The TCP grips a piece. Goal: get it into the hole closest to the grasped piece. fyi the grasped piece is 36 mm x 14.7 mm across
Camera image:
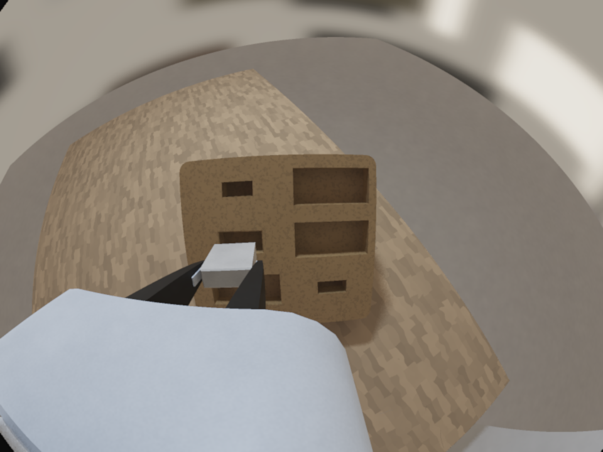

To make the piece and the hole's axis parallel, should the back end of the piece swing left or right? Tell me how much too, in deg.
5° left
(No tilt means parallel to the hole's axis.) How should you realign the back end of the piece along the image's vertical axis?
Tilt it up
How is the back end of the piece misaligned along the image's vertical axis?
Tilted down
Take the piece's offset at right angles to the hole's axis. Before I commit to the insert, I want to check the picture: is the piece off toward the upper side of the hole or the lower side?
It's off toward the lower side in the picture.
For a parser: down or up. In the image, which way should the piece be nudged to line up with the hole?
up
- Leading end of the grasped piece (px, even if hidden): (235, 250)
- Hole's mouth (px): (240, 242)
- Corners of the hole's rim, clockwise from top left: (218, 232), (261, 231), (262, 252), (220, 252)
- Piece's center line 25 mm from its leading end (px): (231, 263)
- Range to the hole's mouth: 21.5 cm
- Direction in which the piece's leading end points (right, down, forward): [-0.16, -0.26, 0.95]
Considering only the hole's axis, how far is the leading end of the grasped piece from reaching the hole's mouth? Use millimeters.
Unclear at this size: roughly 8 to 30 mm. A closer look would help.
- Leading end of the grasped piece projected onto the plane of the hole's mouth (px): (238, 247)
